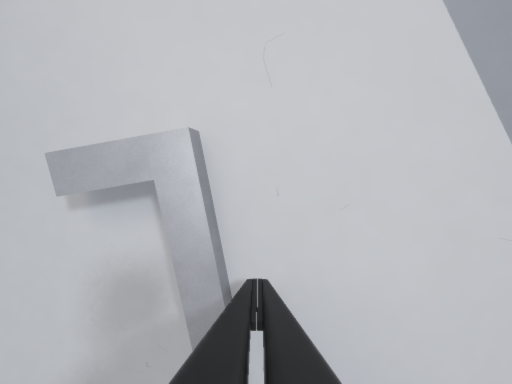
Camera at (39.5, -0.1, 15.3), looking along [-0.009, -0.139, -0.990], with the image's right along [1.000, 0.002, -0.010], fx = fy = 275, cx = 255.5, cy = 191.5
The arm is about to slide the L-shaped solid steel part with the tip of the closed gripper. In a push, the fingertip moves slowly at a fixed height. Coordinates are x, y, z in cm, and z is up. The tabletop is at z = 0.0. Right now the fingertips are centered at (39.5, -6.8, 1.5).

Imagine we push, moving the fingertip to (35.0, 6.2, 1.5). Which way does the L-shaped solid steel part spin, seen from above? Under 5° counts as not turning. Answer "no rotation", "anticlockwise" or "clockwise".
no rotation
